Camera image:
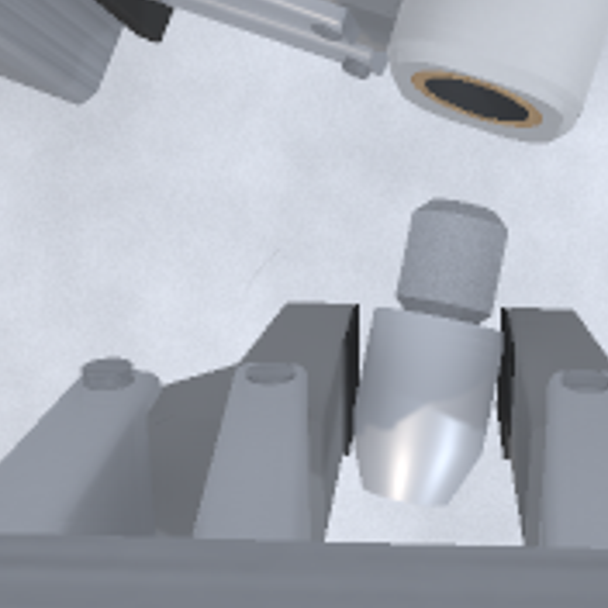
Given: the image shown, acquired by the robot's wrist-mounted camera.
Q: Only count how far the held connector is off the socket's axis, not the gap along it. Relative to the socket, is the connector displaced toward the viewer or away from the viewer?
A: Away from the viewer

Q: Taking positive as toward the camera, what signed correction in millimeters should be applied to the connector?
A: +6 mm

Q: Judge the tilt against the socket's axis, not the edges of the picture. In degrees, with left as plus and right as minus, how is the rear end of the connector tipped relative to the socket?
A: -6°

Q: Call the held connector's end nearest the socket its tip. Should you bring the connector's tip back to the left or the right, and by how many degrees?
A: The right, 6°

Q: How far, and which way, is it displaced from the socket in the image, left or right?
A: 2 mm right

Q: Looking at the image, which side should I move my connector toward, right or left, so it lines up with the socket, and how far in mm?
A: Left, 2 mm

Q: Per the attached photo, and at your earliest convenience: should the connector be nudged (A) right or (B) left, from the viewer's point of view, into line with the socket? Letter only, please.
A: B
